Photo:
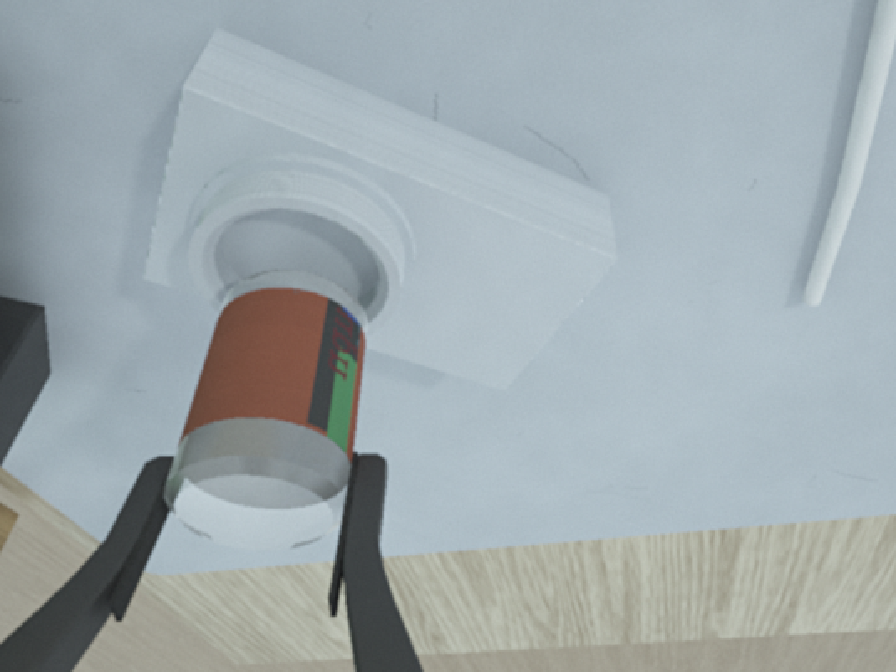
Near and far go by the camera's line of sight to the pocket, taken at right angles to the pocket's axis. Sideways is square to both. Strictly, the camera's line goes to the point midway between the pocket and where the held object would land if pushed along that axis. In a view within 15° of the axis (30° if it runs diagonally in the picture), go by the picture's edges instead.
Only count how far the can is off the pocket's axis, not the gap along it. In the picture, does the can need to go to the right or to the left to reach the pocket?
It needs to go to the left.
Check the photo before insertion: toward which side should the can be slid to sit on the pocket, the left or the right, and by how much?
The left, 1.9 mm
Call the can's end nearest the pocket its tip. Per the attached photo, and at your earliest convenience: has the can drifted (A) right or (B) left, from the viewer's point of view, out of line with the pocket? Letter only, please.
A
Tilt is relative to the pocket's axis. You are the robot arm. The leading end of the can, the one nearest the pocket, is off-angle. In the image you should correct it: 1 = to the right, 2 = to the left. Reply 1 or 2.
1
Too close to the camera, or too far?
Too far.
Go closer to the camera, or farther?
Closer.
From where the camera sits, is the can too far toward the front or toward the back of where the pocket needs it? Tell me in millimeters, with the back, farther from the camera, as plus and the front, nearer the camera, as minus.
+6.4 mm
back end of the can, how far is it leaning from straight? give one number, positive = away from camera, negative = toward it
-1.7°
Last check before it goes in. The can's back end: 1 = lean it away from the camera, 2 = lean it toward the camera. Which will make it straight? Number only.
1
